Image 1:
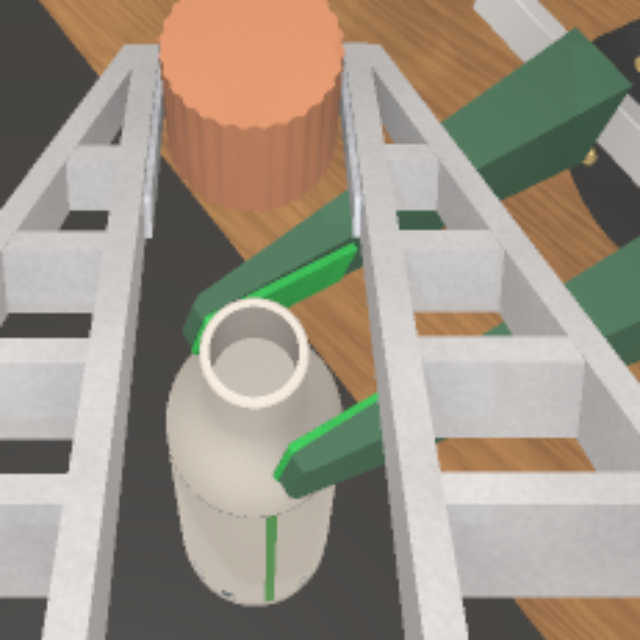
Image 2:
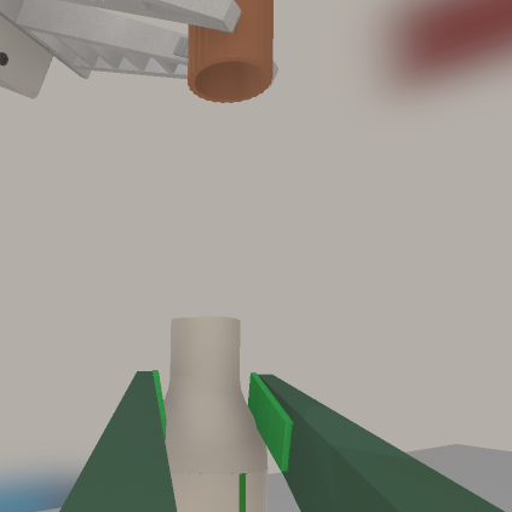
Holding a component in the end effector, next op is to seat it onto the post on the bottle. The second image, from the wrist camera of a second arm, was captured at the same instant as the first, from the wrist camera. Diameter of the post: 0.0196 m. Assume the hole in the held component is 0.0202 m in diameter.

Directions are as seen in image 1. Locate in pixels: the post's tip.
(254, 350)

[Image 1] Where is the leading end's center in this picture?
(252, 133)

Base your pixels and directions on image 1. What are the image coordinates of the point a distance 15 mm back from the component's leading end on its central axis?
(251, 80)

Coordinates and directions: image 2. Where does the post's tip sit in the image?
(205, 319)

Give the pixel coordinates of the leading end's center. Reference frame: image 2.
(229, 81)

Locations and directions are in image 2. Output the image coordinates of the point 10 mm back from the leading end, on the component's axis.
(230, 47)

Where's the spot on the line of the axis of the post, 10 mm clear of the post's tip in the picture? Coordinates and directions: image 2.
(205, 284)

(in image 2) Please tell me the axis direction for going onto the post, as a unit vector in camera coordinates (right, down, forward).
[-0.02, 1.00, -0.06]

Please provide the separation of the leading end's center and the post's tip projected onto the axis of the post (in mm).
67.9

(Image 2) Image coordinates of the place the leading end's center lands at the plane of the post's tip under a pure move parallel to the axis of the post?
(227, 318)

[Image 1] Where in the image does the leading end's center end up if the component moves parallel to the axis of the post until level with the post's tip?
(253, 313)

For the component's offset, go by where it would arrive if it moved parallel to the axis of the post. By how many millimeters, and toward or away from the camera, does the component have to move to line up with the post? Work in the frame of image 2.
2.7 mm away from the camera.

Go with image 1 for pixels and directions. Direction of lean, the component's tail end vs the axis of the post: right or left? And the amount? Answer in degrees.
0°
